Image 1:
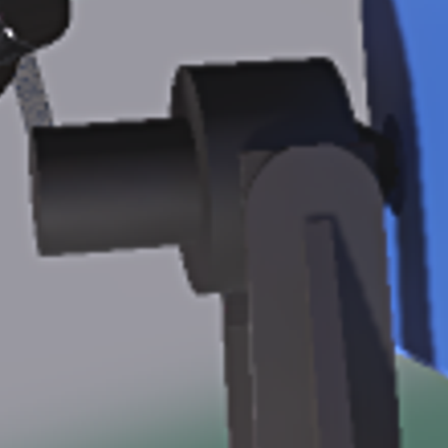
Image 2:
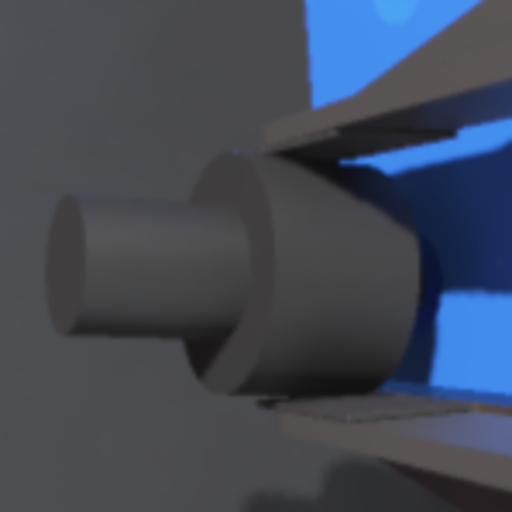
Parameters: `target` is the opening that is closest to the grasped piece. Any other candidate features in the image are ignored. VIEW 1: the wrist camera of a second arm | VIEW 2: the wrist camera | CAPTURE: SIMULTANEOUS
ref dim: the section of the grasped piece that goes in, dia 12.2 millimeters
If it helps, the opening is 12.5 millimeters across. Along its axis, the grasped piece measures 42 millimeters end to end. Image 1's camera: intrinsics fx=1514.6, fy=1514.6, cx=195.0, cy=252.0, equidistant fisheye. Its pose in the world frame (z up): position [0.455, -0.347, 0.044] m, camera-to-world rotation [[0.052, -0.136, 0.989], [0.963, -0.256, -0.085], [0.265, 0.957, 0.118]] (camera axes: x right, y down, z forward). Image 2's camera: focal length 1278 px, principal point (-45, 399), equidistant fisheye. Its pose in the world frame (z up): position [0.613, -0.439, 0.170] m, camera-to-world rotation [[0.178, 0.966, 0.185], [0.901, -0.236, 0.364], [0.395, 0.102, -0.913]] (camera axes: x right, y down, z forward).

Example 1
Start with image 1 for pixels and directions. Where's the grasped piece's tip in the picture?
(389, 165)

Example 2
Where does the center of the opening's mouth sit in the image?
(392, 165)

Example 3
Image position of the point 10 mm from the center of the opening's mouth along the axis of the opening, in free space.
(310, 170)

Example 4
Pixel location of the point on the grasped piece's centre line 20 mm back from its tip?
(225, 177)

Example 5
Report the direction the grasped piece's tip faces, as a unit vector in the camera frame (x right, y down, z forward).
[0.98, -0.08, 0.17]

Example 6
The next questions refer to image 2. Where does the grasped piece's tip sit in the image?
(411, 284)

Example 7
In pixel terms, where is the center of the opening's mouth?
(414, 284)

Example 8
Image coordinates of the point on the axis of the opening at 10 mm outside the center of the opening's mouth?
(339, 285)

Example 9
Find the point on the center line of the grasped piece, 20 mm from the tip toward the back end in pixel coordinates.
(258, 274)

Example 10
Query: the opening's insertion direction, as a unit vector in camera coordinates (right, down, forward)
[0.98, -0.05, 0.19]

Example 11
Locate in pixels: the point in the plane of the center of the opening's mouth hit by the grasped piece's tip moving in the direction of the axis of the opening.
(414, 284)

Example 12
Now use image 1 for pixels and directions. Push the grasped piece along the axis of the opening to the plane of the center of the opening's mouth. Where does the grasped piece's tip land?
(392, 165)

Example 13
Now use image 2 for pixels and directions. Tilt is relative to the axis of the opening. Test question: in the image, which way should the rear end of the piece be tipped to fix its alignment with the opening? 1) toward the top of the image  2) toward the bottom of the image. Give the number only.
2

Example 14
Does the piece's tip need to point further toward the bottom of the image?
No
